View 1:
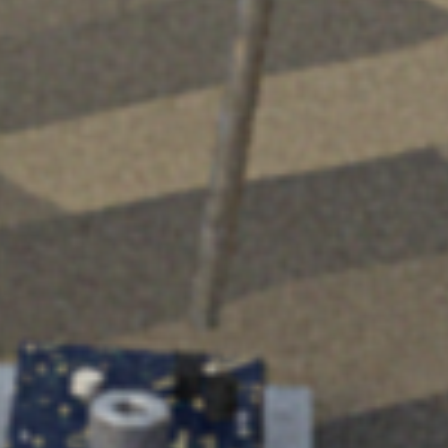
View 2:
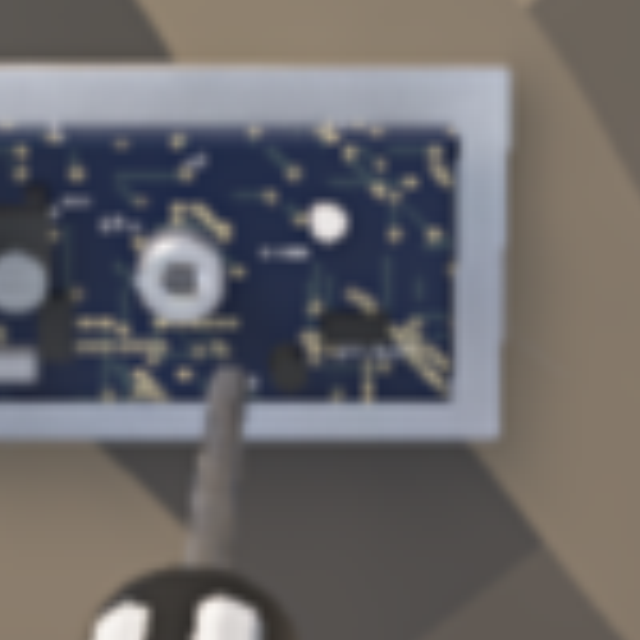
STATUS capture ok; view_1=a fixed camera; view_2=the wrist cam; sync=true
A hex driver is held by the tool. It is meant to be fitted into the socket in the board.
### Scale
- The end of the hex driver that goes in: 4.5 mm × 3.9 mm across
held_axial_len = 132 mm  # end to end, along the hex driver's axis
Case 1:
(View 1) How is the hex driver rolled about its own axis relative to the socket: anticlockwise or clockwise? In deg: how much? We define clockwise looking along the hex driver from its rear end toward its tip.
Unclear from this view: somewhere between 32° clockwise and 8° anticlockwise. A closer look or another angle would help.
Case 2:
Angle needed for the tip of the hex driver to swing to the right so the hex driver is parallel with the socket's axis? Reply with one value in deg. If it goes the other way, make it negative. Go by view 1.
+3
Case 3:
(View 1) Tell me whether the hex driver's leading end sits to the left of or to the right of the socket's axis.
right
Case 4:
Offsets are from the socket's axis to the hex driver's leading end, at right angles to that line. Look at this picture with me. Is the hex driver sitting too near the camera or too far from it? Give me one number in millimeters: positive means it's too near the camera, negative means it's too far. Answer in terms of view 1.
-6 mm
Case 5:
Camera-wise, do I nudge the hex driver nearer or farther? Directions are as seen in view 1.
nearer
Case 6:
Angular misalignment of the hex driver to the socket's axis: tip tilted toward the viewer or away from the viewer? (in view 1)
away
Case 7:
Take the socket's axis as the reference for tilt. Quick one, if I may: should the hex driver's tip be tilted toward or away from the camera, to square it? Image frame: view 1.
Toward
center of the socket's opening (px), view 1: (130, 406)
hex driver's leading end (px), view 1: (204, 322)
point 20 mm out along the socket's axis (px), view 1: (142, 266)
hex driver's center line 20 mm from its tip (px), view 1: (225, 188)
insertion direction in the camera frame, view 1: [-0.02, 0.89, 0.45]
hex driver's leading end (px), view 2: (229, 381)
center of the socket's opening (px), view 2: (181, 282)
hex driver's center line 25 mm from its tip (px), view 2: (218, 474)
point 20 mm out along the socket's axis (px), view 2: (184, 336)
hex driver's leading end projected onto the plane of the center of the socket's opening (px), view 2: (226, 351)
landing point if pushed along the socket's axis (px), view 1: (197, 394)
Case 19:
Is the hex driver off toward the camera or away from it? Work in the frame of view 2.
away
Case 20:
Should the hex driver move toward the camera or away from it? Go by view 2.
toward
